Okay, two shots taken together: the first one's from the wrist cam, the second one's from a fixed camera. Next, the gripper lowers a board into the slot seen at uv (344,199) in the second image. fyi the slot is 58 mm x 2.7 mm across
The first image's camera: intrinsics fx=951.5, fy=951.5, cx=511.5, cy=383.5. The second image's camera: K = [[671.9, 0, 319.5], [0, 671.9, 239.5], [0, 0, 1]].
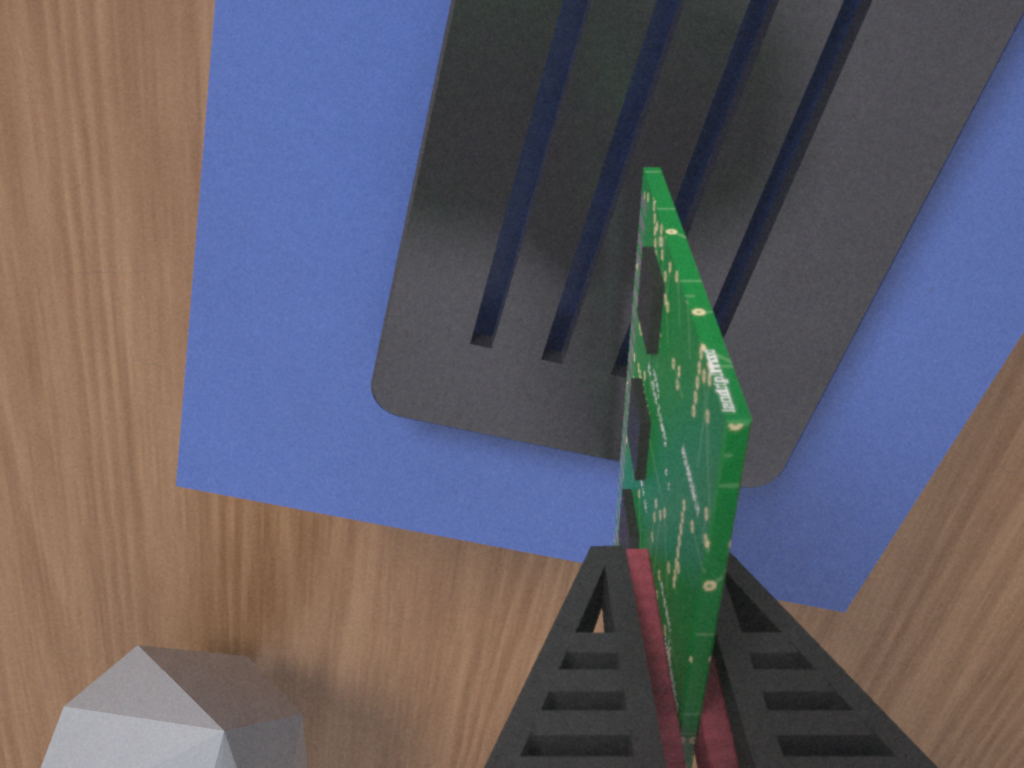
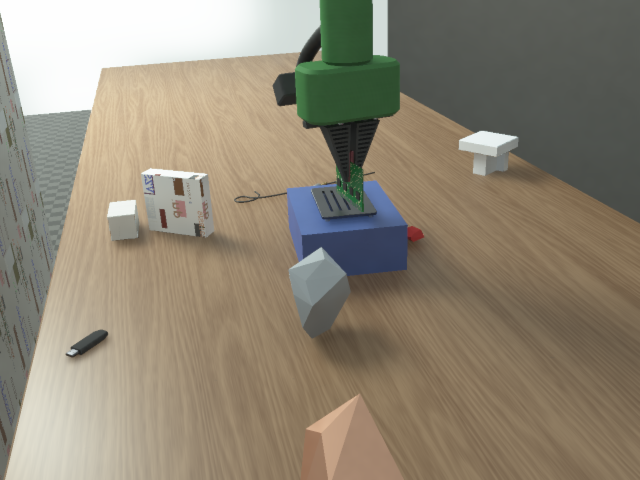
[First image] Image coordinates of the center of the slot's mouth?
(708, 148)
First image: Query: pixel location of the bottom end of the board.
(631, 409)
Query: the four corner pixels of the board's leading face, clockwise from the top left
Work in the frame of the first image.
(642, 175), (659, 175), (622, 585), (609, 585)
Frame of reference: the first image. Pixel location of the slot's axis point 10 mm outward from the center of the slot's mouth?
(726, 184)
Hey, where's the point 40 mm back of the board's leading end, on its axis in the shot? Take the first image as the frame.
(686, 708)
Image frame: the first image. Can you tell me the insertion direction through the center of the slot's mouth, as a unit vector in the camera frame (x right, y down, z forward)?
[0.00, -0.55, 0.84]
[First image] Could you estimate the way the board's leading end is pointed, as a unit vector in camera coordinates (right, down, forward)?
[0.00, -0.55, 0.83]
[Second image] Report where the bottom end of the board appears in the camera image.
(349, 202)
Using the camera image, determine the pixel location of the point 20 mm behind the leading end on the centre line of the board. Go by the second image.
(349, 182)
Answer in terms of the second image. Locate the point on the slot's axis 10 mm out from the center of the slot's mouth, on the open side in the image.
(344, 189)
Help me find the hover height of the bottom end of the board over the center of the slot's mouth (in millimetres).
7.6 mm
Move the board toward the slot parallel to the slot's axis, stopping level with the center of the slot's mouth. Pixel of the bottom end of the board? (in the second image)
(349, 209)
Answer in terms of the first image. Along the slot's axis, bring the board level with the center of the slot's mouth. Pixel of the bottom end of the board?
(624, 373)
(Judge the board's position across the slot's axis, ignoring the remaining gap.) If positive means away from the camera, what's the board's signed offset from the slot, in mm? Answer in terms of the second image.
-27.9 mm
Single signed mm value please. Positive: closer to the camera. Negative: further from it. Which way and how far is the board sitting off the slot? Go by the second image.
27.9
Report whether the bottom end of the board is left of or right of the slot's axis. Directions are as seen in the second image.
Right
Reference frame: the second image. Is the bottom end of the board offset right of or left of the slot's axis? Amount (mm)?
Right, 5.3 mm
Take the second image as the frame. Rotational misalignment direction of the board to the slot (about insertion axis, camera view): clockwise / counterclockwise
counterclockwise
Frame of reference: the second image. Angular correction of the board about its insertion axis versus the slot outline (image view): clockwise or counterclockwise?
clockwise
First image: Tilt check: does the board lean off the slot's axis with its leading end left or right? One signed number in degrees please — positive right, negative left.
0
